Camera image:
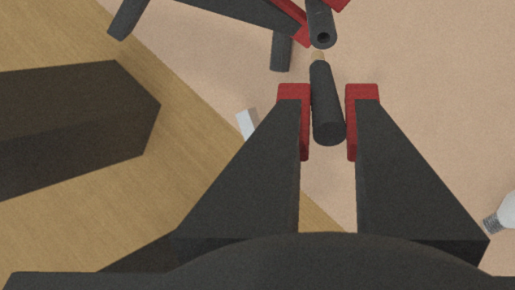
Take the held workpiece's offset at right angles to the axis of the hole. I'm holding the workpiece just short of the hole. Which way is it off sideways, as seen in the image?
Left.
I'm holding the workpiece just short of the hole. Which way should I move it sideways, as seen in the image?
Right.
